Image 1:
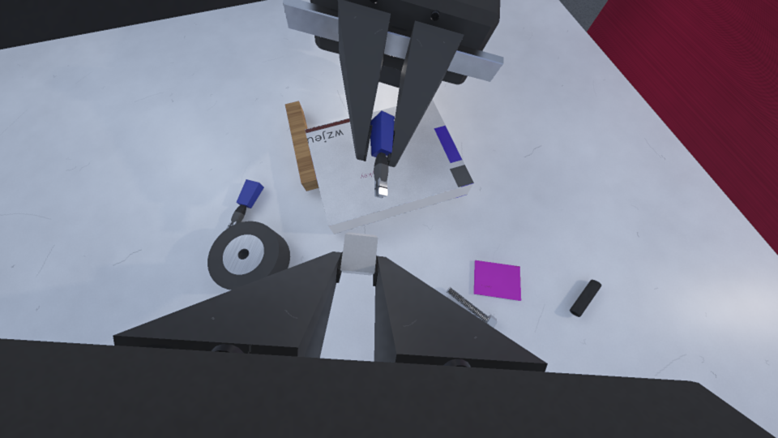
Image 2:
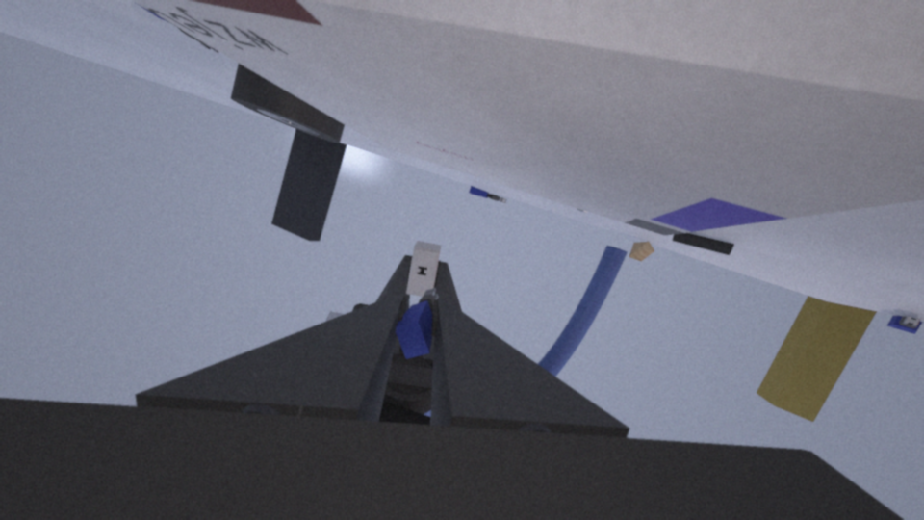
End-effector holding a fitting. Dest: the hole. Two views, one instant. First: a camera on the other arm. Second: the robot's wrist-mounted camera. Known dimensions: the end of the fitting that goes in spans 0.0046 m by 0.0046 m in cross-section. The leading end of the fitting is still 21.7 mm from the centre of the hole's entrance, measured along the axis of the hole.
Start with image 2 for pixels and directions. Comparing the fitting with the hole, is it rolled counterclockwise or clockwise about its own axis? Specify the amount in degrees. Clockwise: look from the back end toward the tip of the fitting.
Hard to tell from this view: somewhere between 10° counterclockwise and 39° counterclockwise. A closer look or another angle would help.
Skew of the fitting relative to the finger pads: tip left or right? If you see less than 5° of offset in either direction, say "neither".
right
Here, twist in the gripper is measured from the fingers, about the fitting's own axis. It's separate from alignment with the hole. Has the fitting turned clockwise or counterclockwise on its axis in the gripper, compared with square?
counterclockwise
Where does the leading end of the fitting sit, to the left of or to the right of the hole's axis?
right
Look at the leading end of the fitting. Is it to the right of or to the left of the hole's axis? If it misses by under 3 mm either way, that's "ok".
right
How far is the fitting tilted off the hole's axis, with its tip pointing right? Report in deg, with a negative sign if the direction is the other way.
+5
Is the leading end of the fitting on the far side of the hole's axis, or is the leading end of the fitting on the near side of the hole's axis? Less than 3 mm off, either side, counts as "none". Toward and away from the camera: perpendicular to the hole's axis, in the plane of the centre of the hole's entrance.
none
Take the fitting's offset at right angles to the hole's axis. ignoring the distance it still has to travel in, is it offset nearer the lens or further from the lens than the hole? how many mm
further from the lens, 1.9 mm
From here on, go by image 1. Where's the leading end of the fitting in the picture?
(380, 196)
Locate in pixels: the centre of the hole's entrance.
(360, 239)
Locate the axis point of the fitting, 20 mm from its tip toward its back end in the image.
(381, 159)
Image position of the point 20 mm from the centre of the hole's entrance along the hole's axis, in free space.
(364, 199)
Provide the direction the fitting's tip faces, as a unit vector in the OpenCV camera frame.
[-0.01, 0.97, -0.25]
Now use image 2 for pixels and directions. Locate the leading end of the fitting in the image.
(432, 292)
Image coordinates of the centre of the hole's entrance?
(422, 270)
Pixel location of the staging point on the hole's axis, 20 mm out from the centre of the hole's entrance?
(417, 283)
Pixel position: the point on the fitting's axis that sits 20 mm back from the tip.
(424, 310)
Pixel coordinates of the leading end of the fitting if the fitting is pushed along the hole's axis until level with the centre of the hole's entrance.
(435, 277)
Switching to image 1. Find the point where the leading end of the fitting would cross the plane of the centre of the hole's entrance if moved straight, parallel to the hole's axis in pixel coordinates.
(376, 239)
